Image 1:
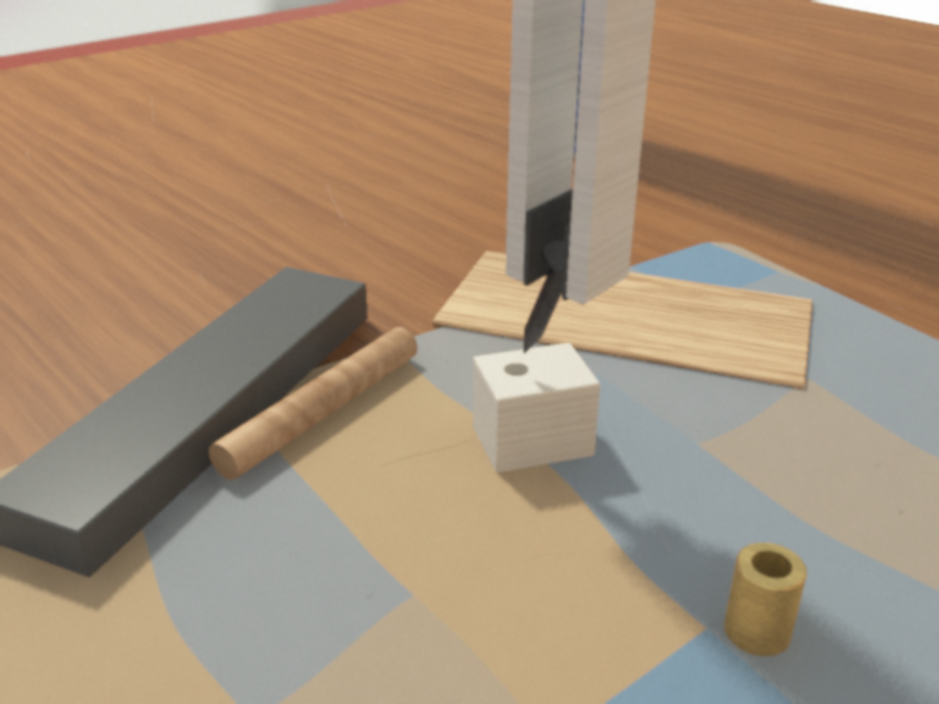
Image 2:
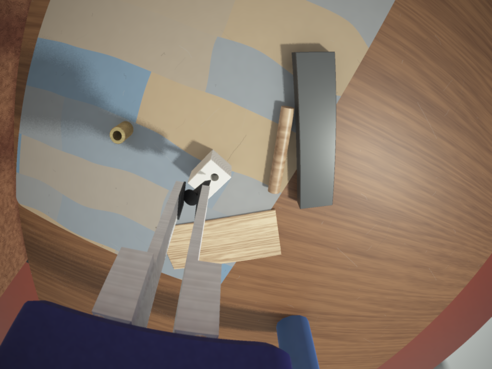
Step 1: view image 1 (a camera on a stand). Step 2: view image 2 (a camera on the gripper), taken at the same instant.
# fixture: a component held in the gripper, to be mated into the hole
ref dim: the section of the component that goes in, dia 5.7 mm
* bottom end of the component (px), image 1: (524, 352)
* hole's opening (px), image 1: (516, 369)
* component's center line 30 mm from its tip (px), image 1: (558, 274)
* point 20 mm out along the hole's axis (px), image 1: (518, 308)
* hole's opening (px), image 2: (214, 177)
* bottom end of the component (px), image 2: (210, 180)
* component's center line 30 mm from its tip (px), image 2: (194, 194)
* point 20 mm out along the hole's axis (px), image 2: (212, 188)
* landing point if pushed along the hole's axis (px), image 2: (211, 176)
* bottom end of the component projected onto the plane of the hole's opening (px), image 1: (523, 372)
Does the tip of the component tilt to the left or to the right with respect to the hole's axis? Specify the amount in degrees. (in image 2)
right, 20°
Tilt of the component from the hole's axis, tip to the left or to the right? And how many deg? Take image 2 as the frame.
right, 20°
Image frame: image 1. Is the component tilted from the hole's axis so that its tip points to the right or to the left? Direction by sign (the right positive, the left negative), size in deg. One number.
-16
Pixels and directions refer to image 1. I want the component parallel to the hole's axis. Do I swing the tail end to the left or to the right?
left
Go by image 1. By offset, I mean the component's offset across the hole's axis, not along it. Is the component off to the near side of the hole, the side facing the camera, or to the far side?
near
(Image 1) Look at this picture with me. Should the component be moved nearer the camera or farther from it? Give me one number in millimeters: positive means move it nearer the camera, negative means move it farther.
-1.7 mm
